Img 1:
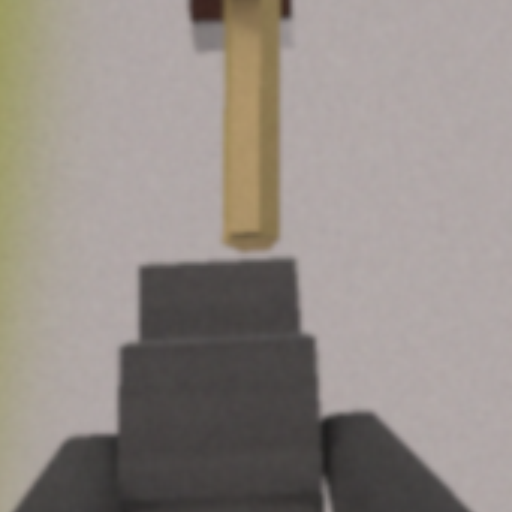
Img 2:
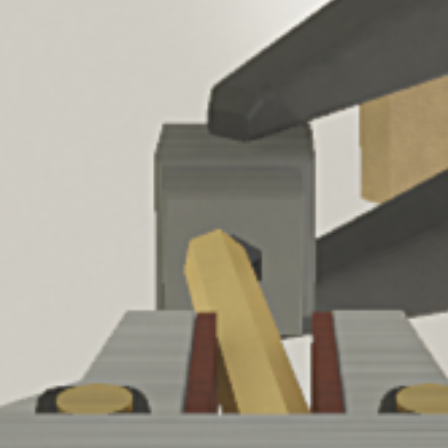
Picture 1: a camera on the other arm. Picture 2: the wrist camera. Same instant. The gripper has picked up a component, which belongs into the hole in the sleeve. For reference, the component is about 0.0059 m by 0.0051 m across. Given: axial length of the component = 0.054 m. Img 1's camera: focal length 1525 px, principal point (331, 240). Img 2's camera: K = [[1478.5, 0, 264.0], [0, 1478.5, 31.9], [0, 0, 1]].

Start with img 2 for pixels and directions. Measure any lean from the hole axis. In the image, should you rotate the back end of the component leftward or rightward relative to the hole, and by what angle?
Leftward, 7°

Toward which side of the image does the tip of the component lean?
Left

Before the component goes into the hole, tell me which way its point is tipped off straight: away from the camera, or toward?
Away

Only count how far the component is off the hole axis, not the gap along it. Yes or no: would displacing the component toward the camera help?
No

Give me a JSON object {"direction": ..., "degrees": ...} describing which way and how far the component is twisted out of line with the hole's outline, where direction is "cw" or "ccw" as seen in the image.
{"direction": "cw", "degrees": 11}

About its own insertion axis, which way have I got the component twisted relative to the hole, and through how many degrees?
Clockwise, through 11 degrees.

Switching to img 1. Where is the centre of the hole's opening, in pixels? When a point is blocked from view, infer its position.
(223, 290)

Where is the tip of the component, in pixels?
(250, 244)

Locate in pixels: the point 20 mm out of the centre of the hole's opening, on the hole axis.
(220, 113)

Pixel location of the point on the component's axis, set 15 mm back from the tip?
(251, 106)

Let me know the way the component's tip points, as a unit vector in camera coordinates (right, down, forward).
[0.01, 0.94, -0.33]

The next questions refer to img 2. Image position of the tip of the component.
(213, 258)

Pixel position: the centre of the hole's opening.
(233, 265)

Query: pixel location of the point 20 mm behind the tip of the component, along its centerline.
(237, 329)

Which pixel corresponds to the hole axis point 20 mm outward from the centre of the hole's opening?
(228, 343)

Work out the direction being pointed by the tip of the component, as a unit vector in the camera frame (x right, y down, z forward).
[-0.13, -0.14, 0.98]

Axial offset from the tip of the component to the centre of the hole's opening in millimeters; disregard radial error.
5.6 mm

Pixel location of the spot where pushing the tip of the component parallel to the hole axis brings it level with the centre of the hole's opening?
(215, 239)

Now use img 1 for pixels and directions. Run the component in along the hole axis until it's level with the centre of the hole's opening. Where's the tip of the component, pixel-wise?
(252, 296)
